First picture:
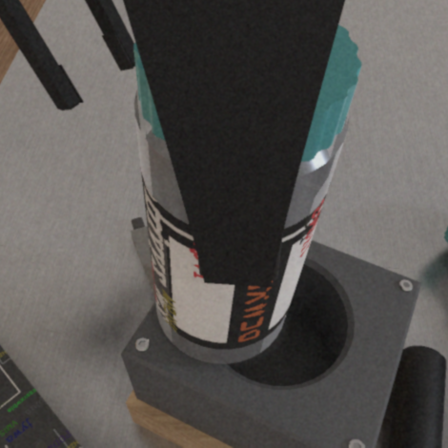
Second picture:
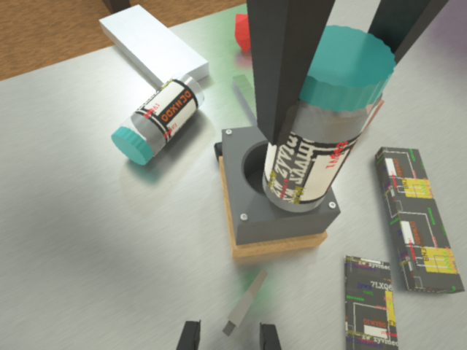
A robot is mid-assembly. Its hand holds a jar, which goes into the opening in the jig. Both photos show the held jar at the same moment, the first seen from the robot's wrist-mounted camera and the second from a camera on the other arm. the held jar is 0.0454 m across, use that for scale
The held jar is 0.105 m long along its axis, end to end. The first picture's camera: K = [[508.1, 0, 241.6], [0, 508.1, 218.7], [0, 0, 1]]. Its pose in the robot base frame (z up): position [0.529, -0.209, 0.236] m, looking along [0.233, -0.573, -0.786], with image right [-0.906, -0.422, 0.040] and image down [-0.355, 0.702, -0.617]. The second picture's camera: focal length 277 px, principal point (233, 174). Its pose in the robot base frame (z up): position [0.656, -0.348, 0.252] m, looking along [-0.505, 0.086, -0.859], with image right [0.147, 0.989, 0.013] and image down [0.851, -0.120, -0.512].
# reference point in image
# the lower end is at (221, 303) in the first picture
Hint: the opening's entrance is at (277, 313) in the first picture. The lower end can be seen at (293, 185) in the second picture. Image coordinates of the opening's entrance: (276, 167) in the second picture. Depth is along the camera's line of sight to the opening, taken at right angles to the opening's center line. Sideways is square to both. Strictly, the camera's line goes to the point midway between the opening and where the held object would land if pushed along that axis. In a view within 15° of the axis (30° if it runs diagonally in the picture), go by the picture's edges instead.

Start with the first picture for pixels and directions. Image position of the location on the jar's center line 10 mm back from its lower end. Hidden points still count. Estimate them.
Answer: (223, 290)

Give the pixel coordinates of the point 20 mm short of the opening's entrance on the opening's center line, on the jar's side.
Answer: (283, 285)

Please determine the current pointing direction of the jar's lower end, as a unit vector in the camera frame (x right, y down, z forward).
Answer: [-0.08, 0.60, 0.79]

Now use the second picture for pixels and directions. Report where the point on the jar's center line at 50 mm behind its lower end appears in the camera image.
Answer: (309, 139)

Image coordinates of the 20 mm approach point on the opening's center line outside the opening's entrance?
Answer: (281, 152)

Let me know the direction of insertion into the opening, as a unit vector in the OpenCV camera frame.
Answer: [-0.01, 0.51, 0.86]

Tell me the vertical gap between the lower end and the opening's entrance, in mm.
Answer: 4.3 mm

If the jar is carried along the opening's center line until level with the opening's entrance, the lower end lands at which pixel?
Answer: (292, 187)

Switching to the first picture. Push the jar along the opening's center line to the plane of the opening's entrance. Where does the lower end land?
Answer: (221, 309)

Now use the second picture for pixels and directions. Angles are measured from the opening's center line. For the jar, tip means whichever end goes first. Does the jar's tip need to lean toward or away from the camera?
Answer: It needs to lean away from the camera.

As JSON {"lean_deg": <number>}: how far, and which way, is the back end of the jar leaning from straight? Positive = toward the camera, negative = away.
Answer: {"lean_deg": -2}

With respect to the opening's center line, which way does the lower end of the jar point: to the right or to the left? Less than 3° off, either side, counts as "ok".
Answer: ok

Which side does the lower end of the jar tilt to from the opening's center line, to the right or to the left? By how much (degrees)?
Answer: right, 1°

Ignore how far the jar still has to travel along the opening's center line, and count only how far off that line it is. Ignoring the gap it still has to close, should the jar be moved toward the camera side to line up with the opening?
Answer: No

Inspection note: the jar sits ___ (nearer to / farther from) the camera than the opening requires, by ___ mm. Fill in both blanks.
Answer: Nearer to, 12.7 mm

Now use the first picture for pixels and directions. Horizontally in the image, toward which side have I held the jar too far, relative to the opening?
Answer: The left.

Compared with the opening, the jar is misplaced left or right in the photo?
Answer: Left

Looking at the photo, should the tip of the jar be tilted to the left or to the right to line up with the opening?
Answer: To the right.
